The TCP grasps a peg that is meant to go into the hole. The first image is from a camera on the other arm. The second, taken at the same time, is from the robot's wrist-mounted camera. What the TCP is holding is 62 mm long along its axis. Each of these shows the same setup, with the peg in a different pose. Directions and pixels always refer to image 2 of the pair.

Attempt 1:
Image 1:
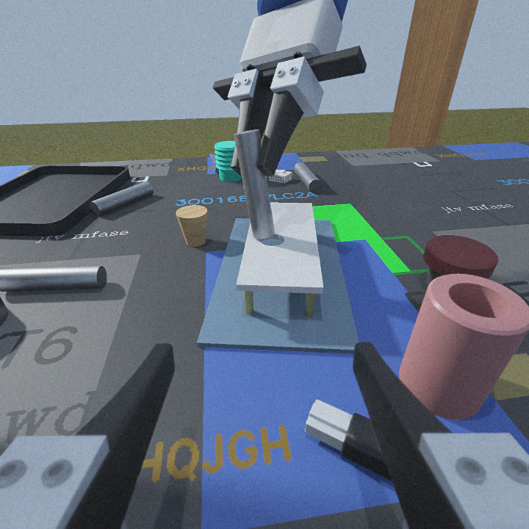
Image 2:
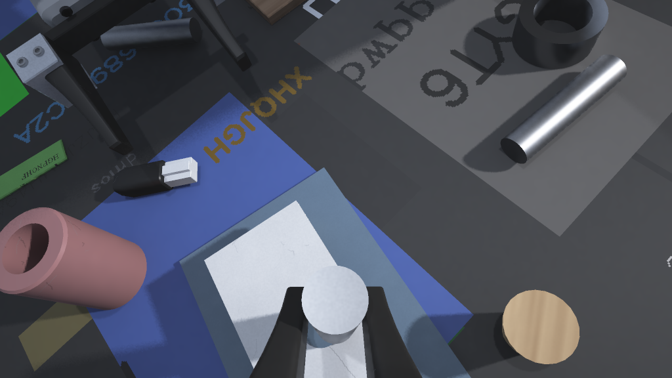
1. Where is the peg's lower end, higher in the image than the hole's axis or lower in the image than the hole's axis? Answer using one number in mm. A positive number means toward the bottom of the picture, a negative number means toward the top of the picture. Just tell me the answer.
-0.4
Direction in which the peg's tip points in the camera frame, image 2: [0.00, 0.39, 0.92]
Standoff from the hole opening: 2.3 mm

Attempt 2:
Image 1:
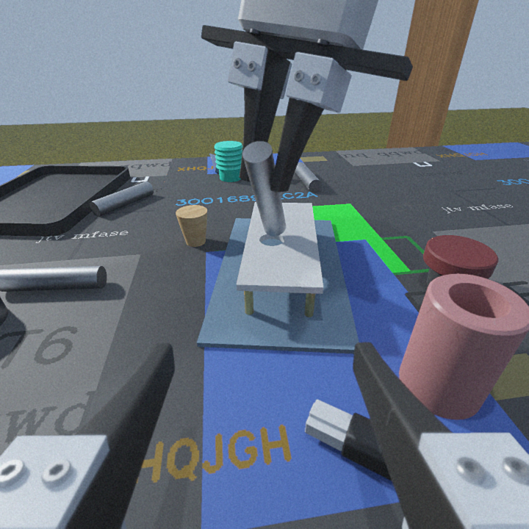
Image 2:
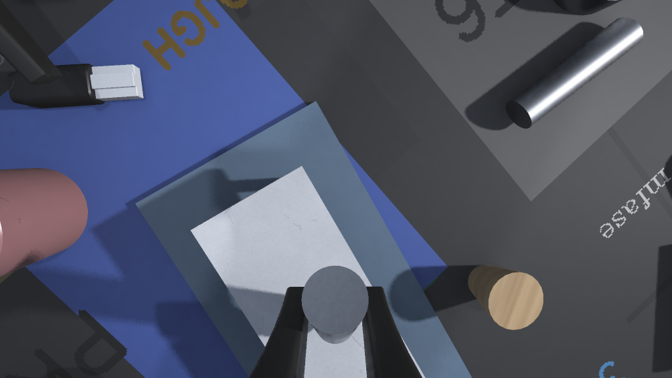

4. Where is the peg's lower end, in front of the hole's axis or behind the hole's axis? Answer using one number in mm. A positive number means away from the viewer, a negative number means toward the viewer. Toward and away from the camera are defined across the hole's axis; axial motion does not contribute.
+6.0
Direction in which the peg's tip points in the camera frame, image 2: [0.00, 0.39, 0.92]
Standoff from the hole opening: 6.1 mm
